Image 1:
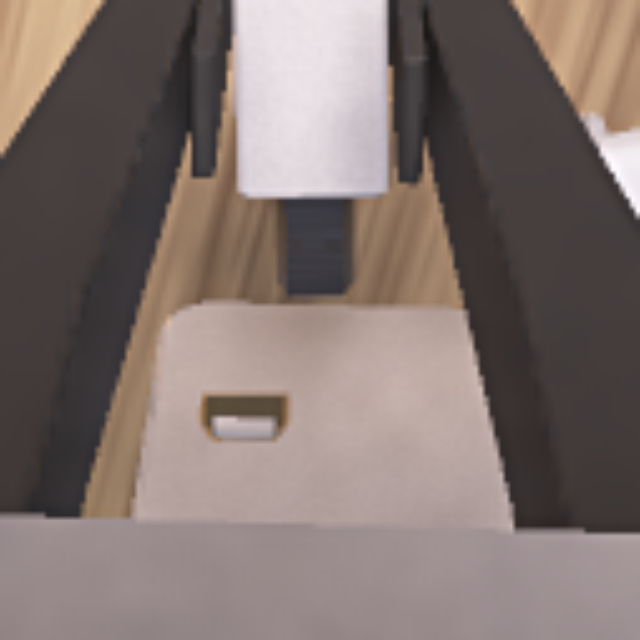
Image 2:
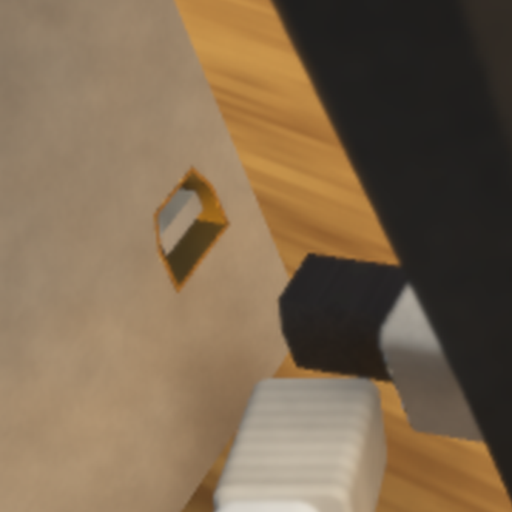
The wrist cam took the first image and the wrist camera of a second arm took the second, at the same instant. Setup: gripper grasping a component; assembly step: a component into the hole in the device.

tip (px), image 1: (316, 279)
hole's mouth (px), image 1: (244, 417)
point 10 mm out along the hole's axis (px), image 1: (245, 331)
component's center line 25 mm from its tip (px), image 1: (311, 49)
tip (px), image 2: (303, 305)
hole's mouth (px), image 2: (188, 224)
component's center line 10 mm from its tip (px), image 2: (406, 320)
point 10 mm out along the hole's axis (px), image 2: (281, 240)
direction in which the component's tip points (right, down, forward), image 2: [-0.95, -0.12, 0.30]
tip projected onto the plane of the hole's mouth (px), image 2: (145, 275)
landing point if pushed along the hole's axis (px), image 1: (312, 420)
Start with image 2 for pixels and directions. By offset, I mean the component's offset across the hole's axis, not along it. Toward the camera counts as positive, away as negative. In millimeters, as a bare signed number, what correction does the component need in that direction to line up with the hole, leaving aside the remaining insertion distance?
-4.8
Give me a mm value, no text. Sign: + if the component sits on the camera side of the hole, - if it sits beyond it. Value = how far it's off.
4.8
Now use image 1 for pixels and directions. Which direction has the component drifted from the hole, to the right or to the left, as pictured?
It has drifted to the right.
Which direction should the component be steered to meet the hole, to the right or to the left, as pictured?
It should be steered to the left.
